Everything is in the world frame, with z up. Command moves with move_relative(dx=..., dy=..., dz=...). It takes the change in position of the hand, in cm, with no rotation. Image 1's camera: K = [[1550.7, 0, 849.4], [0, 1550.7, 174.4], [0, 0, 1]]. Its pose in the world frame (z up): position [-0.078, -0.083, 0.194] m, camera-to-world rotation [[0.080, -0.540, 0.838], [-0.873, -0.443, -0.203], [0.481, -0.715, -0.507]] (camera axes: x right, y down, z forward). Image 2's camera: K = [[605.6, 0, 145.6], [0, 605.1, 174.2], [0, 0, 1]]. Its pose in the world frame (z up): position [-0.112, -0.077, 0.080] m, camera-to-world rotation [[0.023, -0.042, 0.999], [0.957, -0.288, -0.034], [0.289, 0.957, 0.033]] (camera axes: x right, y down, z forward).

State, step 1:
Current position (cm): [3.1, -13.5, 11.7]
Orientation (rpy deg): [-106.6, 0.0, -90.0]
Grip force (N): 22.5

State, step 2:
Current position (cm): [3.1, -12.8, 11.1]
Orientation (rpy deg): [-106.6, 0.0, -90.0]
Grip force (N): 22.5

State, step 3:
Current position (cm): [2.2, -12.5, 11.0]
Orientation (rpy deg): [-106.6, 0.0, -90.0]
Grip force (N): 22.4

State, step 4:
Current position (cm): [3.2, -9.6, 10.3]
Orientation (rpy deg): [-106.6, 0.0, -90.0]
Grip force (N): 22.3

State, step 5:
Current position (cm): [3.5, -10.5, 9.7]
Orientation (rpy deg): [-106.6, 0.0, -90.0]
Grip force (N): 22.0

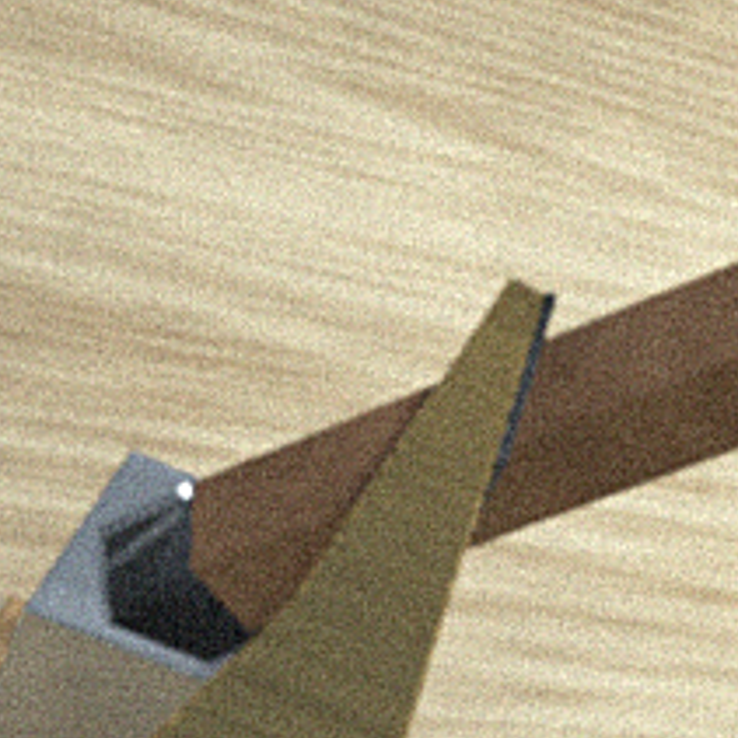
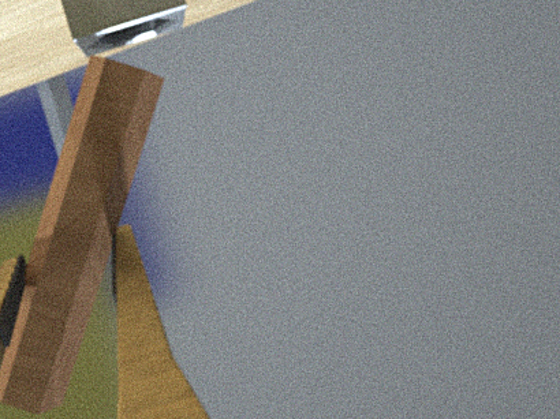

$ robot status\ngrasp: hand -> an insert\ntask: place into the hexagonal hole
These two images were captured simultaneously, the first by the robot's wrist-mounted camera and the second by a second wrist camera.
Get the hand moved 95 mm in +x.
move_relative(dx=9.5, dy=0.0, dz=0.0)
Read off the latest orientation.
[-106.6, 0.0, -90.0]
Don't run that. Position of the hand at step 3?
[2.2, -12.5, 11.0]
